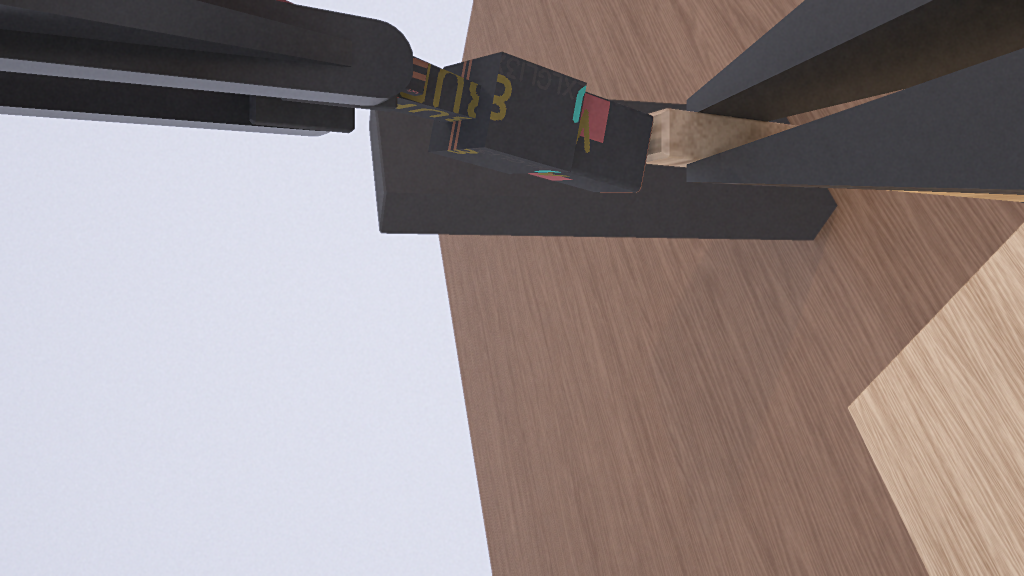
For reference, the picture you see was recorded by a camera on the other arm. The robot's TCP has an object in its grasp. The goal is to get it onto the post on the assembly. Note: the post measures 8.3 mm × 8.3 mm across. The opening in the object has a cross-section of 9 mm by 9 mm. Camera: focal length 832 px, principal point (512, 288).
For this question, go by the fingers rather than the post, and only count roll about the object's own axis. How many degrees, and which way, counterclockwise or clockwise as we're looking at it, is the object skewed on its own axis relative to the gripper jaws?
5 degrees clockwise
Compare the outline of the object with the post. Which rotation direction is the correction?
Counterclockwise
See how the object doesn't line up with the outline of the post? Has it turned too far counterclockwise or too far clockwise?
clockwise
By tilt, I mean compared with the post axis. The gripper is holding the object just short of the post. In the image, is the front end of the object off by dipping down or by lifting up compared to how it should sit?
down
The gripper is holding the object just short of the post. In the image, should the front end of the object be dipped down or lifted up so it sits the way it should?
up
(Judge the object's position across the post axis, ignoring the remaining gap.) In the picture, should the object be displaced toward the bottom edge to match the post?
No
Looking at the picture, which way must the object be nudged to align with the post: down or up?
Up
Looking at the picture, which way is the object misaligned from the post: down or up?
Down
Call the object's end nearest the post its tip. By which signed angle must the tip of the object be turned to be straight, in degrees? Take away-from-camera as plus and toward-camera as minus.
-3°
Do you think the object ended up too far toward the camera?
No
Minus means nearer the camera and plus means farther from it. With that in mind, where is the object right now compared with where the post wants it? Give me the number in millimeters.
+2.0 mm
